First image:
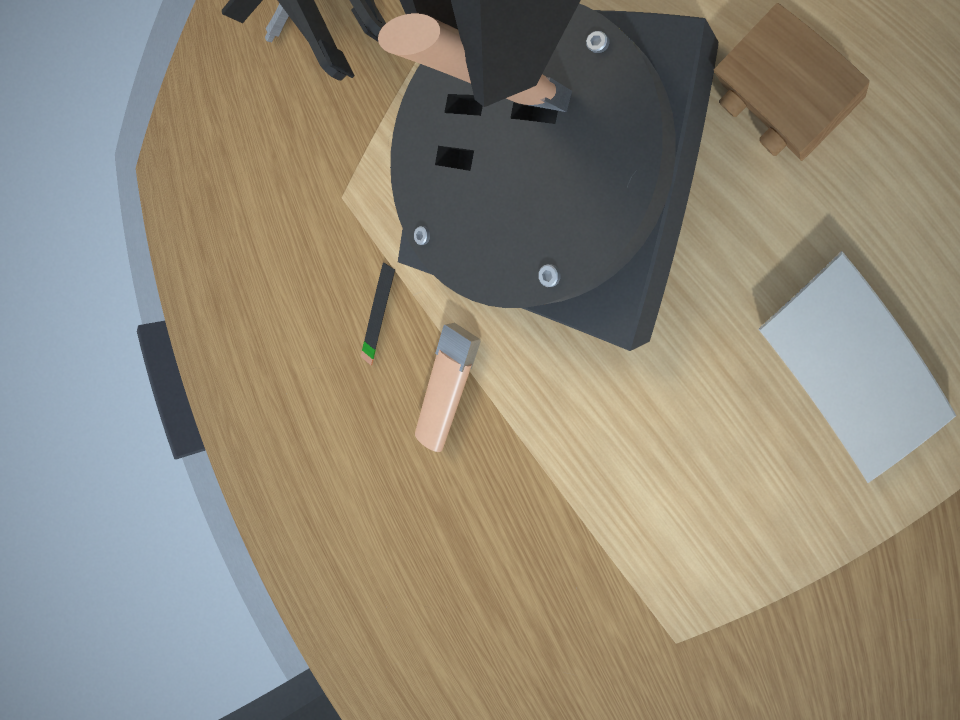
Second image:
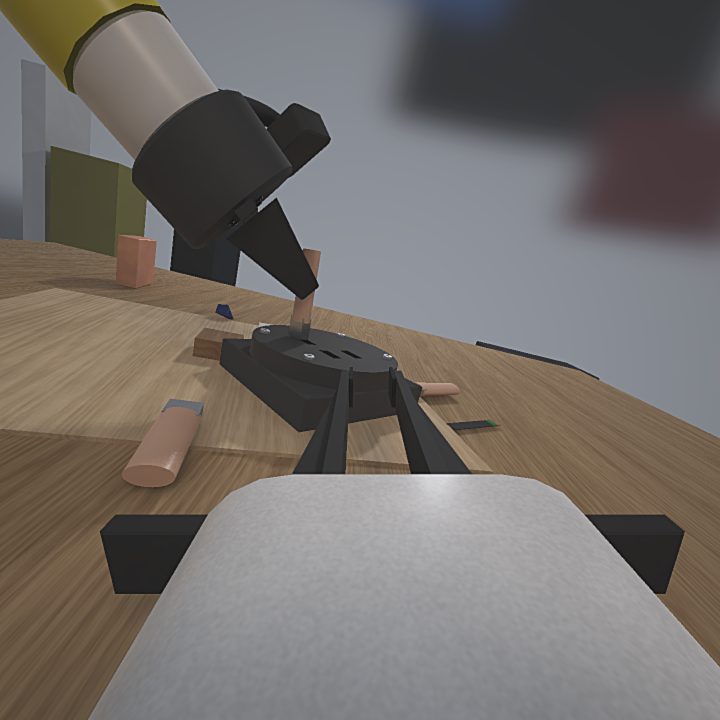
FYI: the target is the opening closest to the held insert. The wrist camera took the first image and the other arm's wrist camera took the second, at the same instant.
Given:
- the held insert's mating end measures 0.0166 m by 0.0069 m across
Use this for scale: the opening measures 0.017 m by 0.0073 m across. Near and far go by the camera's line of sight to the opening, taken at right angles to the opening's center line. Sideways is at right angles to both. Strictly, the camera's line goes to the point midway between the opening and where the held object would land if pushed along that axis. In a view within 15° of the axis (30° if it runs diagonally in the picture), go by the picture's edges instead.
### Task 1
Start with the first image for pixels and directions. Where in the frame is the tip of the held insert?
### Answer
(546, 97)
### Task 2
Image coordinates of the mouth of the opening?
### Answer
(534, 110)
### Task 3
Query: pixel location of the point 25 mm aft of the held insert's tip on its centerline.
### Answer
(502, 75)
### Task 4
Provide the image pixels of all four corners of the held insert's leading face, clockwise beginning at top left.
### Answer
(527, 84), (571, 91), (566, 112), (522, 104)
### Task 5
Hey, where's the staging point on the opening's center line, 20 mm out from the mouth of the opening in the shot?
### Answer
(496, 94)
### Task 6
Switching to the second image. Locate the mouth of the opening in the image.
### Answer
(305, 341)
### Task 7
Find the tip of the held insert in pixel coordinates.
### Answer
(298, 337)
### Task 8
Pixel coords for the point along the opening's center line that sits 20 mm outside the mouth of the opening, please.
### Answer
(311, 314)
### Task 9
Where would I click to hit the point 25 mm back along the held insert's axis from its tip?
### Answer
(303, 303)
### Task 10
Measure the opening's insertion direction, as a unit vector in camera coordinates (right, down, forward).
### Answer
[-0.24, 0.93, 0.27]
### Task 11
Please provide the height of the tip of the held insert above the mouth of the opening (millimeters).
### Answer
1
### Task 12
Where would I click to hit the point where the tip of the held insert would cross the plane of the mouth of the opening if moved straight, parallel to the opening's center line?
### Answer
(297, 339)
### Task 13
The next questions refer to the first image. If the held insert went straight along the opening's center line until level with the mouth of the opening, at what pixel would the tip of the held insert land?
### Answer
(548, 99)
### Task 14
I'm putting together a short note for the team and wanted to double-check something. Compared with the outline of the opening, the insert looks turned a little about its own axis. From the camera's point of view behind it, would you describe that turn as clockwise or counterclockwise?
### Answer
Clockwise
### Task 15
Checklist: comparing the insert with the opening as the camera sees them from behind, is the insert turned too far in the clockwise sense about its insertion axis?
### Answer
Yes
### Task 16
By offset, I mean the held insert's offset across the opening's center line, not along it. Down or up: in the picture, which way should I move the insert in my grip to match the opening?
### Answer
down
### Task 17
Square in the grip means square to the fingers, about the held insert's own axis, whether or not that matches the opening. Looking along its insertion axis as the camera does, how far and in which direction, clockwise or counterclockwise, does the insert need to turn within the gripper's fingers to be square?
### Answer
It needs to turn 25° clockwise in the fingers.
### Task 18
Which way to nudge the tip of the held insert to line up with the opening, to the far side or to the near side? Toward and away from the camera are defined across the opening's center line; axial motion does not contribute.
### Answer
Far side
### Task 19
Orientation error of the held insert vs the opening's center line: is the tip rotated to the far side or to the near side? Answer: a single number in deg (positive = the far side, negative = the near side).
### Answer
3
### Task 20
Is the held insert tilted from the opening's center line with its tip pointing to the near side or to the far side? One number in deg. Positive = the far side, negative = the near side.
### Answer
3
